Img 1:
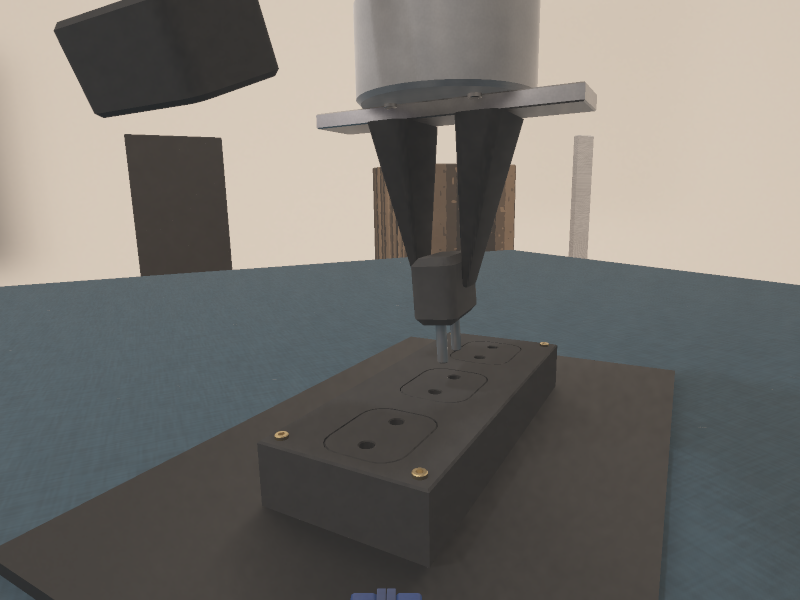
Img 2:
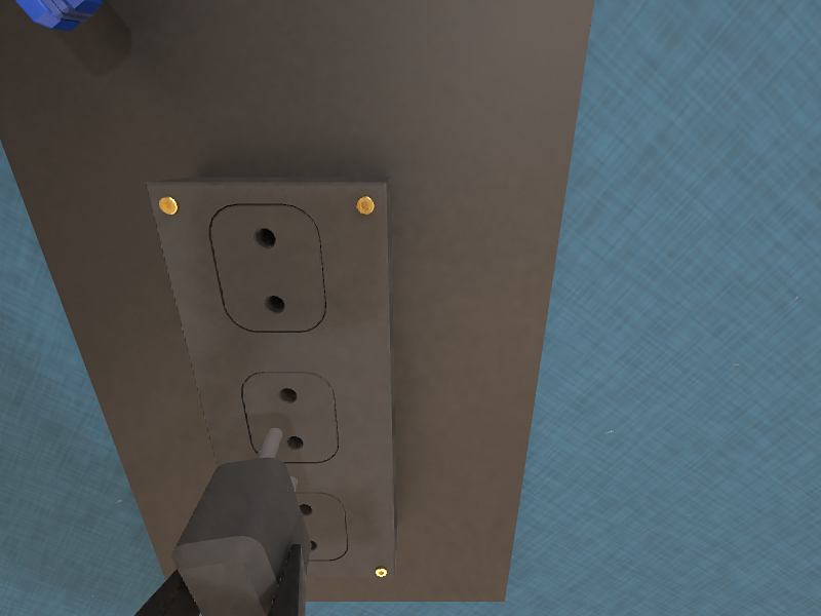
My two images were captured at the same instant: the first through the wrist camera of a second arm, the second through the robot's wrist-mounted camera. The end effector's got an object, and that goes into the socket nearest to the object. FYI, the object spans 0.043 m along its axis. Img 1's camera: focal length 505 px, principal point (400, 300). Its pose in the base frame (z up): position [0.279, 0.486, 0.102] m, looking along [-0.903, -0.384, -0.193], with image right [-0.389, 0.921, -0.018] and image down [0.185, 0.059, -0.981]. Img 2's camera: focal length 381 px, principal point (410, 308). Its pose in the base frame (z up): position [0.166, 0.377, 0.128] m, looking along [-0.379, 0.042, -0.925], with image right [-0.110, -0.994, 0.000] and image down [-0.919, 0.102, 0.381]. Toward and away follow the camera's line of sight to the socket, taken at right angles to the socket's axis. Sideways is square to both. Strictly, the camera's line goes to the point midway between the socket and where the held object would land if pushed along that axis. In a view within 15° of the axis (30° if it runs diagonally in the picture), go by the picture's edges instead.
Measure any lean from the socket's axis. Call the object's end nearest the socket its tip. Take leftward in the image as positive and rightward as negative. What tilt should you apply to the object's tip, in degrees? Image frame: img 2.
-4°
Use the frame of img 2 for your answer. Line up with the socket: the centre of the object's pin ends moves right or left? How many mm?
Left, 2 mm
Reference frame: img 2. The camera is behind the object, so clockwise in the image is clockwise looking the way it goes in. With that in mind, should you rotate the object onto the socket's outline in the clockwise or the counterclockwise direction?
Rotate it in the clockwise direction.
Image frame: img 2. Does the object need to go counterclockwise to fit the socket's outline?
No
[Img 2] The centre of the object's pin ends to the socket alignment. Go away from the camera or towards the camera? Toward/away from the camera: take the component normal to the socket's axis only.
Towards
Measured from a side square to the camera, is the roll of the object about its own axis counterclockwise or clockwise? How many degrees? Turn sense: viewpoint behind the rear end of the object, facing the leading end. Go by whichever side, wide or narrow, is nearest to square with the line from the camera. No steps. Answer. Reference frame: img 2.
Counterclockwise, 27°
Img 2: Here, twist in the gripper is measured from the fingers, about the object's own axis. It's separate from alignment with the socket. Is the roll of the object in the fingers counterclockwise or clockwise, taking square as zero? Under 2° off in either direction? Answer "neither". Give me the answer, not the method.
Counterclockwise
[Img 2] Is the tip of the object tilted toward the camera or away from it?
away
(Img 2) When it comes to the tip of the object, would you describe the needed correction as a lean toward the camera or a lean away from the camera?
Toward
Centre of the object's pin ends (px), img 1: (450, 355)
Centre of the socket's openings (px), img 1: (444, 383)
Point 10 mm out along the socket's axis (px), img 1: (444, 360)
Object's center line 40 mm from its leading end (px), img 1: (443, 260)
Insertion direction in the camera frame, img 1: [0.02, 0.98, 0.19]
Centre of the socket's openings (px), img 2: (291, 420)
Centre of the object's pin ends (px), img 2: (283, 457)
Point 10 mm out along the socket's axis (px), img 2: (281, 441)
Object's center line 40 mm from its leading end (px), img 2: (238, 598)
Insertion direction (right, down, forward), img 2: [0.00, -0.38, 0.92]
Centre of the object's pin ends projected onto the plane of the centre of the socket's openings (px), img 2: (293, 433)
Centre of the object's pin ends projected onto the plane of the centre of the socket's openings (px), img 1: (450, 379)
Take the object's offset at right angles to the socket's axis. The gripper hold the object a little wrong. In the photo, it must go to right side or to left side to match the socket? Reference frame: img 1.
Left side
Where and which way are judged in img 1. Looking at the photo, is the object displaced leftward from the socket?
No
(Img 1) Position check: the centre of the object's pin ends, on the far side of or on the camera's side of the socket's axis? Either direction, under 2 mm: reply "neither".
Far side
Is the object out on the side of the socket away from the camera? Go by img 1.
Yes
